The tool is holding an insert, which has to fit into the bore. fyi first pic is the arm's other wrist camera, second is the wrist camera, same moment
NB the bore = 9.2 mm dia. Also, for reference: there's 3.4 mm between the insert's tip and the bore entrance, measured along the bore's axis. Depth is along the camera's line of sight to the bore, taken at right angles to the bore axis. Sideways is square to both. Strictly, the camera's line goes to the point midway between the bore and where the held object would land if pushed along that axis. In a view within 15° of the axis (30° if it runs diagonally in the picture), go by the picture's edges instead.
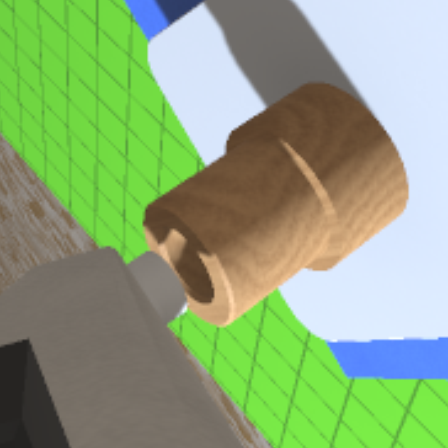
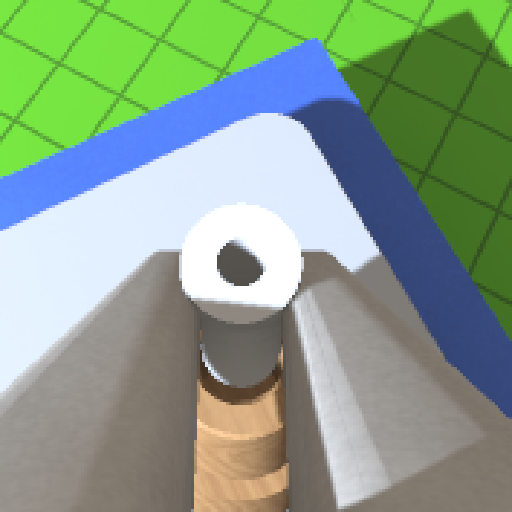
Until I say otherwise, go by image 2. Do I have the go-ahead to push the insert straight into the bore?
Yes. It's lined up and straight, so guide it straight in.
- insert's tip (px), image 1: x=165, y=281
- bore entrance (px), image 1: x=184, y=265
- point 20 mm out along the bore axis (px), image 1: x=49, y=360
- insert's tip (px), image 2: x=241, y=346
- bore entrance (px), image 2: x=240, y=353
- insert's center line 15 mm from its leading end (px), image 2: x=241, y=290
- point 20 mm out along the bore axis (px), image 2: x=240, y=280
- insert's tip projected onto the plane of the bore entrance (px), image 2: x=241, y=357
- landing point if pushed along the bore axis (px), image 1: x=186, y=266
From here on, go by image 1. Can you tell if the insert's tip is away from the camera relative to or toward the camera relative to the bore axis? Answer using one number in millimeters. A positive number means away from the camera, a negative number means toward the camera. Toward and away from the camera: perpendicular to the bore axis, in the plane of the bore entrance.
-0.3
